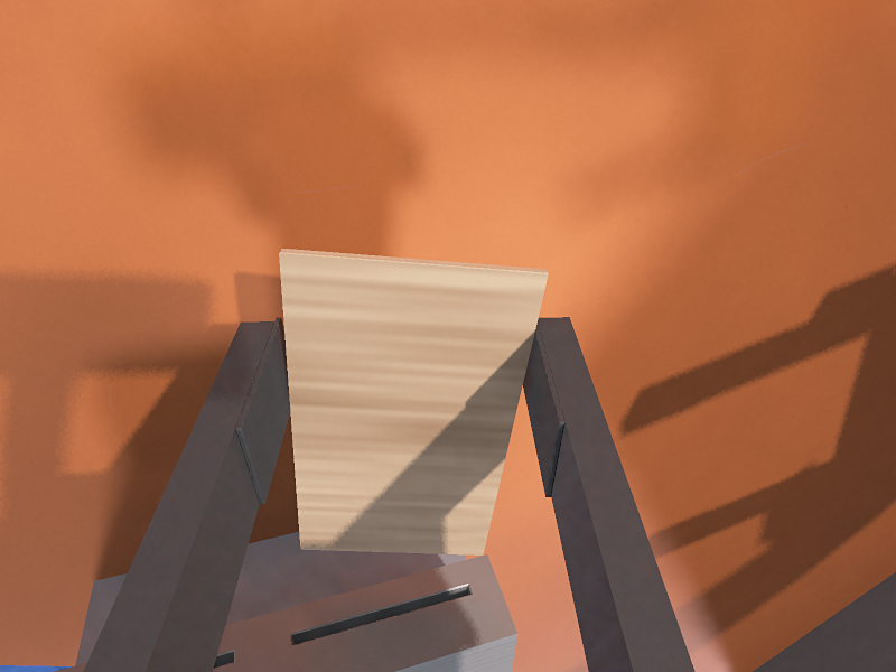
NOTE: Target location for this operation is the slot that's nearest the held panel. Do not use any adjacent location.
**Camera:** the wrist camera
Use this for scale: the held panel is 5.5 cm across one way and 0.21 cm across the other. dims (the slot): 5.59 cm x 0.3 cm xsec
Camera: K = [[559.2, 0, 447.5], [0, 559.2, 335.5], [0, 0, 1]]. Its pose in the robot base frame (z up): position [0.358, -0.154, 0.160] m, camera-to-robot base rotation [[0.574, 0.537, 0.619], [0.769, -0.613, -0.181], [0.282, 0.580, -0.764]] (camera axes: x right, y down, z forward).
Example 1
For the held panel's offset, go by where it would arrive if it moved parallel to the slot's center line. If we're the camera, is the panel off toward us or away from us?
away from us
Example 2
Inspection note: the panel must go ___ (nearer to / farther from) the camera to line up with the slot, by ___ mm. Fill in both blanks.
Nearer to, 9.3 mm
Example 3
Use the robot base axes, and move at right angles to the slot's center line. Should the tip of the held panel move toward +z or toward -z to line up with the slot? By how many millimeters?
8.8 mm +z
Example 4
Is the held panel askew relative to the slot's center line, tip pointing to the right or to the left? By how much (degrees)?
6 degrees left
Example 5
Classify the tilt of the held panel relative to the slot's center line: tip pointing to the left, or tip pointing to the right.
left
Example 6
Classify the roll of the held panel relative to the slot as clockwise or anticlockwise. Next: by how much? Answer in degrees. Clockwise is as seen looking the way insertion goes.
15 degrees clockwise
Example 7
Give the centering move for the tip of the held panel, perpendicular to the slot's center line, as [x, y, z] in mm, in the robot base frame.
[-3.5, -4.7, 8.8]
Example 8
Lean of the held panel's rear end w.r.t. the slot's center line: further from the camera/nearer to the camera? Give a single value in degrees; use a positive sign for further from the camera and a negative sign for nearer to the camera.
2
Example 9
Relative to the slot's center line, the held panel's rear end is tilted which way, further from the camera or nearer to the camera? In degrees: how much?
2 degrees further
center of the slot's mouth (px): (383, 613)
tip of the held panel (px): (393, 549)
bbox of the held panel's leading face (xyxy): [301, 543, 482, 555]
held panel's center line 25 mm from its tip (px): (397, 495)
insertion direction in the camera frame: [0.00, 0.80, 0.60]
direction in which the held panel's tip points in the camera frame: [-0.10, 0.82, 0.56]
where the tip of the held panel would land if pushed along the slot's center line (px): (396, 582)
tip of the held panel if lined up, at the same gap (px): (379, 581)
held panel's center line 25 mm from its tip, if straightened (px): (388, 498)
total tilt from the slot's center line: 6 degrees
